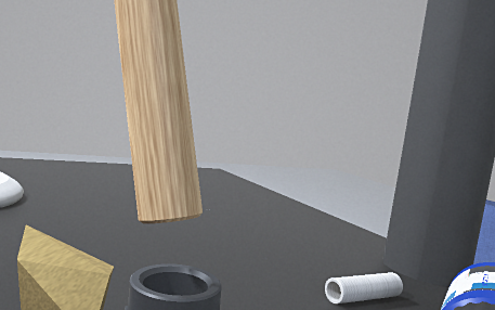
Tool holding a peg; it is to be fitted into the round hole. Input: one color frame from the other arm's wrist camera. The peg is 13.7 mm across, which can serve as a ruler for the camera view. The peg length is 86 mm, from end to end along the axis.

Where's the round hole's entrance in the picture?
(175,279)
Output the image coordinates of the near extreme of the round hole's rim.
(175,293)
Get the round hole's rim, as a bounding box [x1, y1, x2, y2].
[143, 267, 208, 293]
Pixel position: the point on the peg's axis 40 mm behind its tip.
(149,35)
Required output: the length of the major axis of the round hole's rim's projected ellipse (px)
65 px
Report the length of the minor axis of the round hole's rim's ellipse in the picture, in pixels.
25 px
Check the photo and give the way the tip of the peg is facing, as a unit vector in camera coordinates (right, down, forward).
[0.12, 0.99, -0.09]
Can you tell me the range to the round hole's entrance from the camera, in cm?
11.4 cm
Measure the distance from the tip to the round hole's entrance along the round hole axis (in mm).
13 mm
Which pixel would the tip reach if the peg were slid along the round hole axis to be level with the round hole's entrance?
(166,278)
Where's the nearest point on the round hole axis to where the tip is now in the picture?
(180,220)
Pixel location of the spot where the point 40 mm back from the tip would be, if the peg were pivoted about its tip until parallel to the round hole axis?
(184,27)
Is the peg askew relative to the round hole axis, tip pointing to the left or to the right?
right
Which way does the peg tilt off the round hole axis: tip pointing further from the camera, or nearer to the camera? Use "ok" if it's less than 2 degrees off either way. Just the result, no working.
nearer
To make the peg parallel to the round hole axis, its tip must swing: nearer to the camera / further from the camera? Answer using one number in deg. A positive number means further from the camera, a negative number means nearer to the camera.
11
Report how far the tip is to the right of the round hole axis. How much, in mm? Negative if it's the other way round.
-2
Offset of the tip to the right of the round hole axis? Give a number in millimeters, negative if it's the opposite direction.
-2
